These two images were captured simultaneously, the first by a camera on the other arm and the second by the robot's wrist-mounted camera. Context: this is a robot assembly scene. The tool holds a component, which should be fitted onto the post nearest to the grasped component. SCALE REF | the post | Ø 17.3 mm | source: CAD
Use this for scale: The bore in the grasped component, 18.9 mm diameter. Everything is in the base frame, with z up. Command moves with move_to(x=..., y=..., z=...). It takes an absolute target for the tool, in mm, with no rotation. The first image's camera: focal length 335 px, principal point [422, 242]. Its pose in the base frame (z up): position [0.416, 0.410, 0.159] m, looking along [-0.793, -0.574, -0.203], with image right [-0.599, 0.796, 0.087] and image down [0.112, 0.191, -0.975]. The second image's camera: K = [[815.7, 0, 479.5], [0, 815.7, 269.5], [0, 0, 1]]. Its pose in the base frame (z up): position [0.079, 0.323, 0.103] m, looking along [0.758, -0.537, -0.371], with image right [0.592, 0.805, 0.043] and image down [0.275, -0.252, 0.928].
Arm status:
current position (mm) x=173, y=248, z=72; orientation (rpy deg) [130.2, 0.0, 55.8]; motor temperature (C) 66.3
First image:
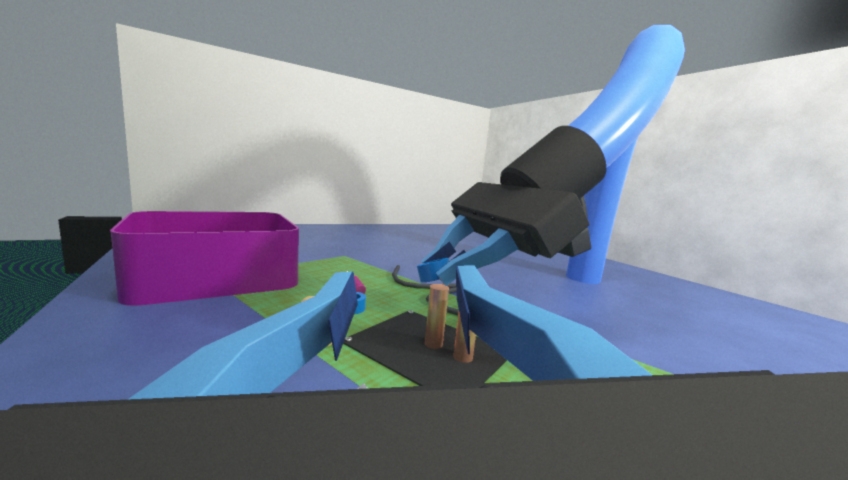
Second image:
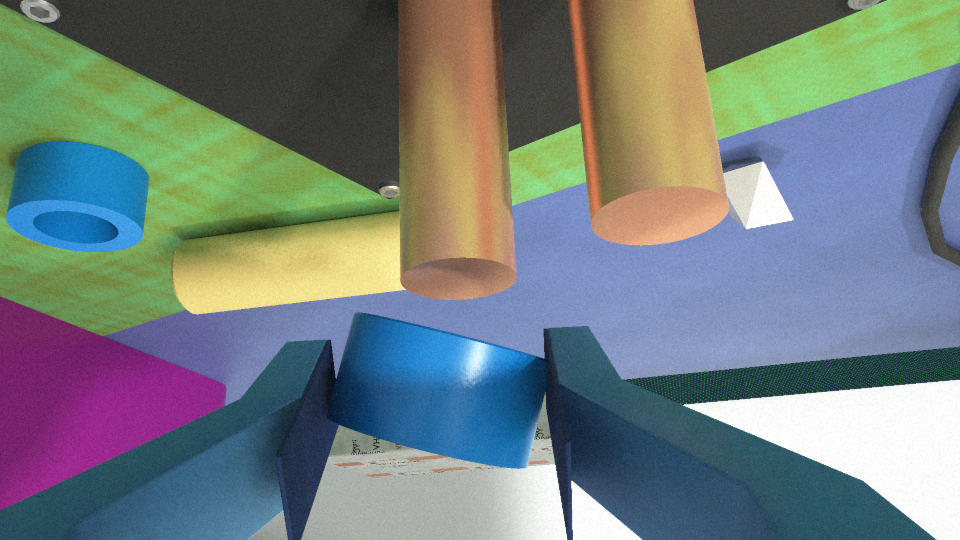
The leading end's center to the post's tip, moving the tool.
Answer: move_to(x=171, y=251, z=64)
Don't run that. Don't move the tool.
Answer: move_to(x=173, y=248, z=72)
